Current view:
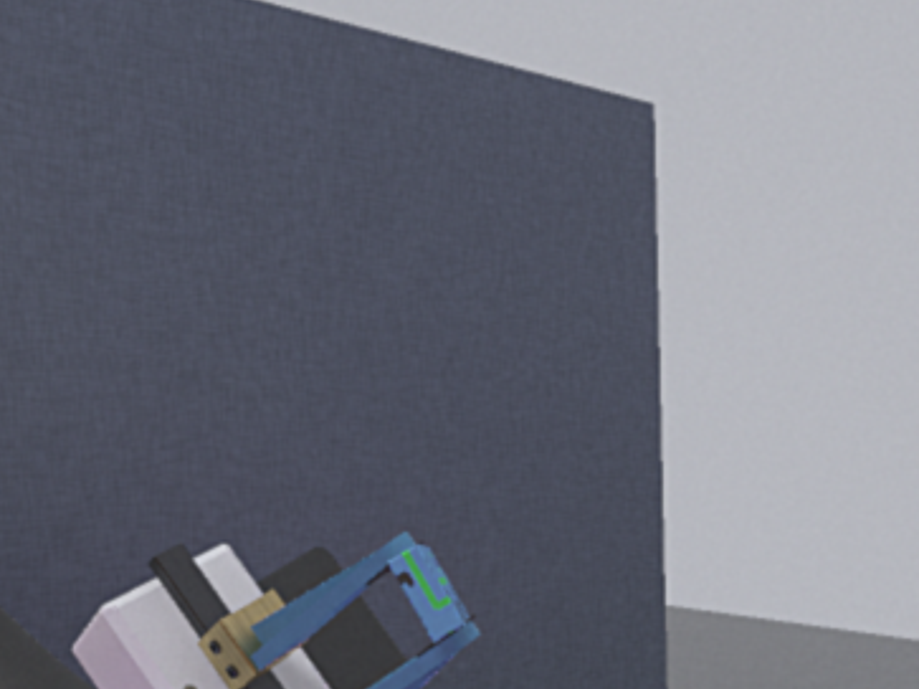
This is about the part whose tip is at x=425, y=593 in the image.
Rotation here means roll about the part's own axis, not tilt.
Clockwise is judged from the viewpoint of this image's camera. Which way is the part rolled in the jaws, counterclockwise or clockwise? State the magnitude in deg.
clockwise, 5.5°

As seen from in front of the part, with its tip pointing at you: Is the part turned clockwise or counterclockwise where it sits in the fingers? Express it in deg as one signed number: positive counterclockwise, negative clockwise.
-5.5

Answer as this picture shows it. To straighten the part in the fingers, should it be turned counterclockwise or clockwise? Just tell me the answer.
counterclockwise
